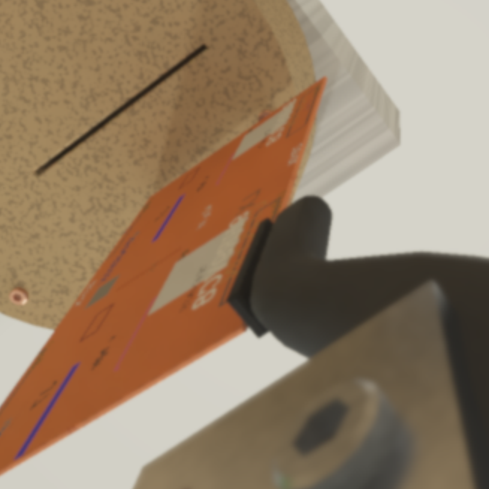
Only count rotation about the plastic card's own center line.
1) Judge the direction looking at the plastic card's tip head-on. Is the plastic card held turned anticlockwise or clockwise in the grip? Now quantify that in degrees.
clockwise, 1°
